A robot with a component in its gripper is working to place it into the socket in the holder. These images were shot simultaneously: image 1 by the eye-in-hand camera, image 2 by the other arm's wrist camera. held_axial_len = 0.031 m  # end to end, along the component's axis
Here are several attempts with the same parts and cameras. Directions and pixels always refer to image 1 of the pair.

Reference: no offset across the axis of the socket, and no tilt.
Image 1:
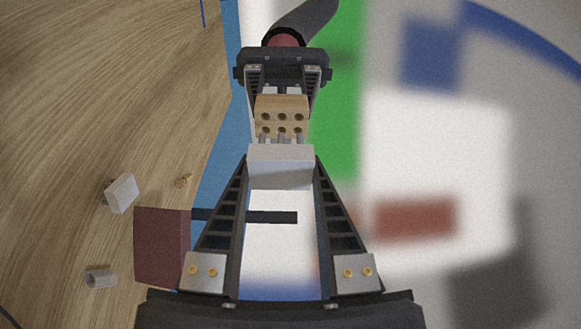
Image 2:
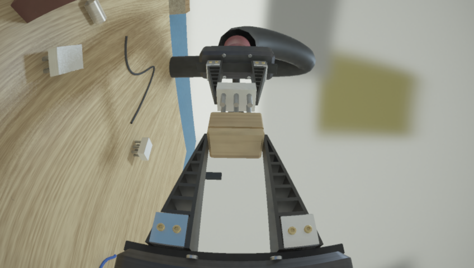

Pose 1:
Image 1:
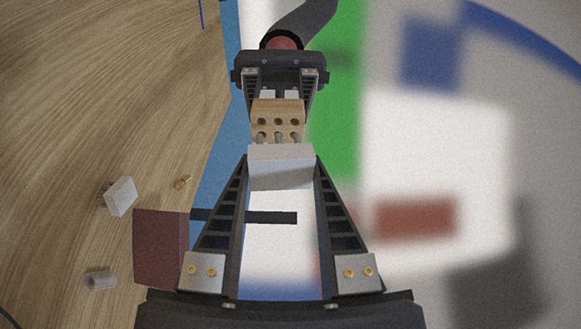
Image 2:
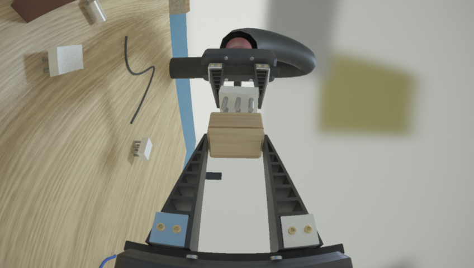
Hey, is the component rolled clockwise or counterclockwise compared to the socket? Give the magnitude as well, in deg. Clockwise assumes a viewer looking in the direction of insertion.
1° clockwise
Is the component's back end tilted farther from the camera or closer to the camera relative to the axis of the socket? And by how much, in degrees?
1° closer
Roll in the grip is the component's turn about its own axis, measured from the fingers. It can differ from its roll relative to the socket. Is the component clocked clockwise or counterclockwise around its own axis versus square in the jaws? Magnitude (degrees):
1° clockwise
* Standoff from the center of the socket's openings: 20.0 mm

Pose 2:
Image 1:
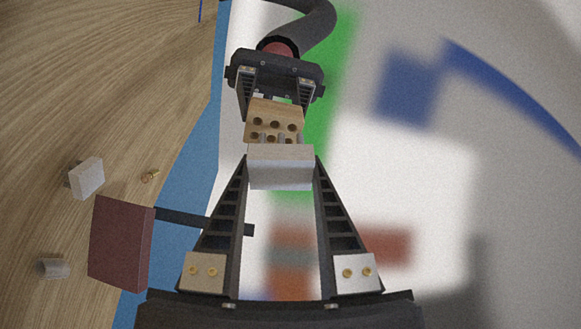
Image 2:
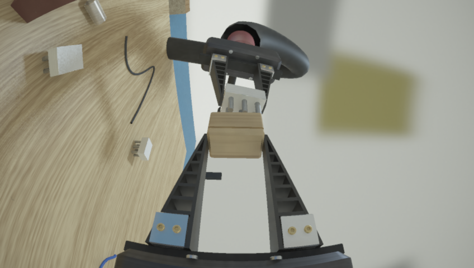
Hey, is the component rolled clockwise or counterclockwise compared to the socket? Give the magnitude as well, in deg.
12° counterclockwise
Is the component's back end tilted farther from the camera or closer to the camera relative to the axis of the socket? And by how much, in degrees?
3° farther
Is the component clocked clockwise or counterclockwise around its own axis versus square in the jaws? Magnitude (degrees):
0°
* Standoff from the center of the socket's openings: 10.4 mm

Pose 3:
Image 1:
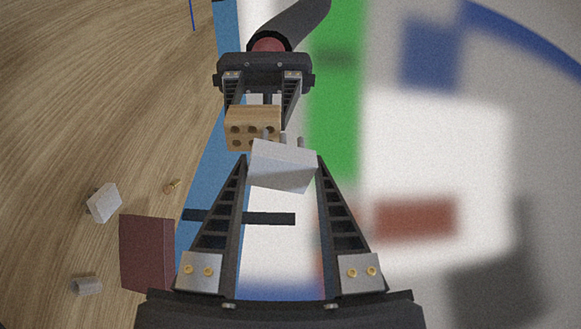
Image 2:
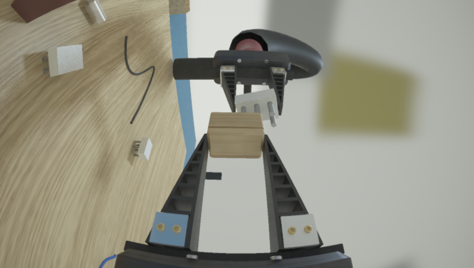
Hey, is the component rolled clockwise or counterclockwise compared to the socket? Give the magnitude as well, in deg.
14° clockwise
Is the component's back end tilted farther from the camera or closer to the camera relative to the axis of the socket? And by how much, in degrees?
0°
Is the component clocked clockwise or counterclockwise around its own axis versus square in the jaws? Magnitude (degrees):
14° clockwise
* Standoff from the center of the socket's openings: 8.8 mm

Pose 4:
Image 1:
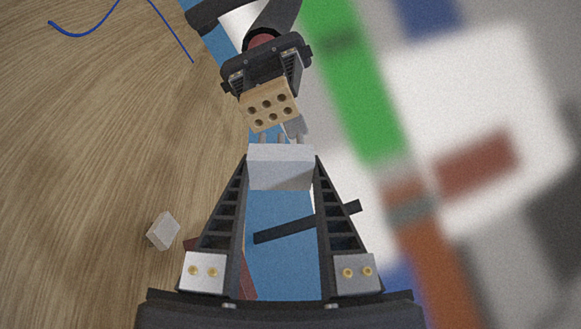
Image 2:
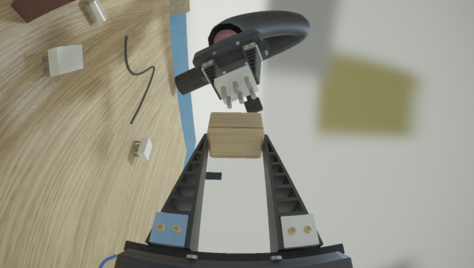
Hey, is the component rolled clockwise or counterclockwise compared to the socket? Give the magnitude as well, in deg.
23° clockwise
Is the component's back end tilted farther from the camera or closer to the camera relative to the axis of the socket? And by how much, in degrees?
2° farther
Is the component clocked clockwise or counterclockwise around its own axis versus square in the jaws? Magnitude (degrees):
0°
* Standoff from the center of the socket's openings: 29.6 mm
